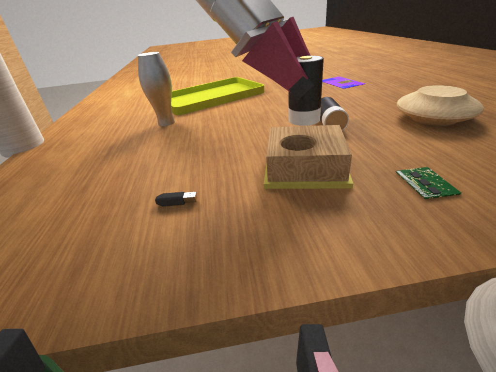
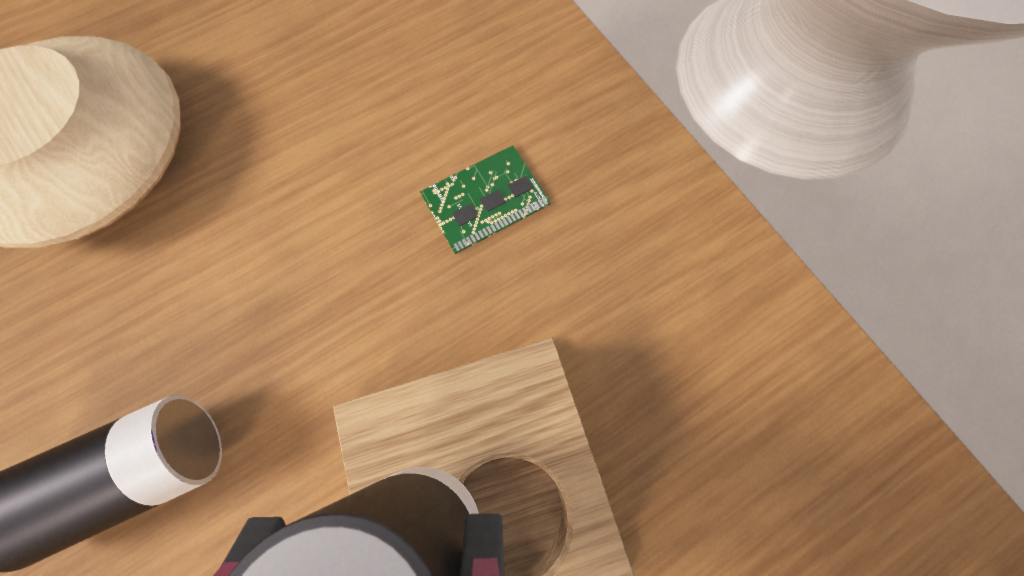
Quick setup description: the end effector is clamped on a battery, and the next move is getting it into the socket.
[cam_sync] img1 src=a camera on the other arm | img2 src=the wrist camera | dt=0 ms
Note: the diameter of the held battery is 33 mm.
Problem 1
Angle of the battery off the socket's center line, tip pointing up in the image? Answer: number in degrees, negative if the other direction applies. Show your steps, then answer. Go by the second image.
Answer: Tip at (418, 533)
30 mm back along its center line: (387, 572)
If it were straight, that would be at (387, 572)
The difference has a component of 0.0 px down in the image
At about 5.78 px/mm, that's 0.0 / 5.78 = 0.0 mm
Its back end leans asin(0.0 / 30) = 0° that way
Final answer: 0

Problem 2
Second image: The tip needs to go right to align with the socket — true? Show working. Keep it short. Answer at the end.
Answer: Tip at (418, 533), socket at (508, 521)
Gap along the axis ≈ 15.2 mm
Pushed straight in, it lands at (429, 520)
Its miss has a component of 79.2 px left
Scale that way ≈ 3.38 px/mm
Offset = 79.2 / 3.38 = 23.4 mm
Final answer: yes

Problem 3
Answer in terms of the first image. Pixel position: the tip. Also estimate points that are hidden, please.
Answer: (304, 120)

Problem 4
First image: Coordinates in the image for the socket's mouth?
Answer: (297, 142)

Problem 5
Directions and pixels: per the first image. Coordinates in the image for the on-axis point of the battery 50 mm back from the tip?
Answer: (305, 70)

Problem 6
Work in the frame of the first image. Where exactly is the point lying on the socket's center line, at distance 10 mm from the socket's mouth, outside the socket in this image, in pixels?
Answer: (298, 133)

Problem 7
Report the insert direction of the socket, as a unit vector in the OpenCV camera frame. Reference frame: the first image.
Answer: [0.09, 0.83, 0.55]

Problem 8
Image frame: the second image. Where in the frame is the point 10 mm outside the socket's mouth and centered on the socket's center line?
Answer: (508, 529)

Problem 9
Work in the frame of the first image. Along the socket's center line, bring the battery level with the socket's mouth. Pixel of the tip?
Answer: (303, 133)

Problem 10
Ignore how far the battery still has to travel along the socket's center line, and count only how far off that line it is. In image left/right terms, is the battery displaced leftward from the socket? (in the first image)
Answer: No
